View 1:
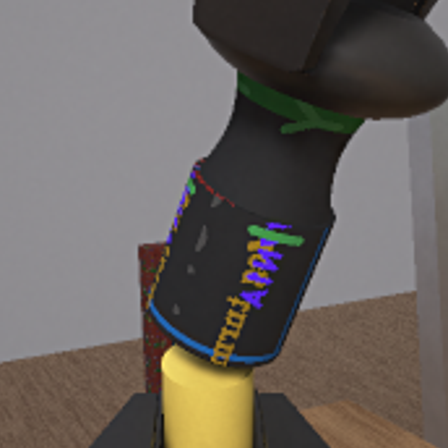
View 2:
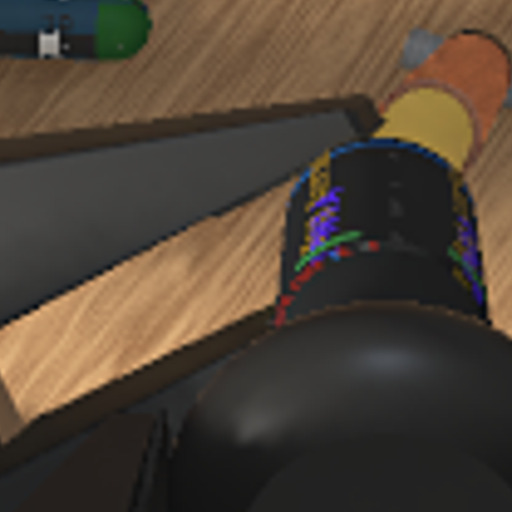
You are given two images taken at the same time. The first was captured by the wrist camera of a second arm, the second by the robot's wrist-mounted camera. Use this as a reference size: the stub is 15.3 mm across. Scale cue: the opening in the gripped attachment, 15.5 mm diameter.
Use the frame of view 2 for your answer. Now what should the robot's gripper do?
Tilt the gripped attachment's back end 9 deg left and 17 deg up in the image, pivoting on its leading end. Shift the gripped attachment 2.0 mm left. Then guide it straight on.

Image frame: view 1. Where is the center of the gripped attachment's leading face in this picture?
(214, 321)

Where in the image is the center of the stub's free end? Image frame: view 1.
(208, 361)

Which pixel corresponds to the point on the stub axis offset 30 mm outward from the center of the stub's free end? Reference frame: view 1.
(205, 191)

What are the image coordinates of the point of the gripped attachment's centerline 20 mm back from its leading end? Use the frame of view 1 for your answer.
(254, 215)

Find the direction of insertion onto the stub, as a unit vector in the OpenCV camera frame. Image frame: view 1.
[0.01, 0.96, 0.27]

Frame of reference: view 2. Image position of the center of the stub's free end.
(372, 209)

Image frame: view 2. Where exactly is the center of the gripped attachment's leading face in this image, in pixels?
(380, 222)

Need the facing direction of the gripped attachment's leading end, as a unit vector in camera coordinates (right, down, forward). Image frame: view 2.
[0.01, -0.29, 0.96]

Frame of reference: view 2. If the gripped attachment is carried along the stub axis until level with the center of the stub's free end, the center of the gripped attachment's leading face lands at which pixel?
(388, 211)

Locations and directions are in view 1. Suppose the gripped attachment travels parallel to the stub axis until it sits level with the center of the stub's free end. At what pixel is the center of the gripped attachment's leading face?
(214, 355)
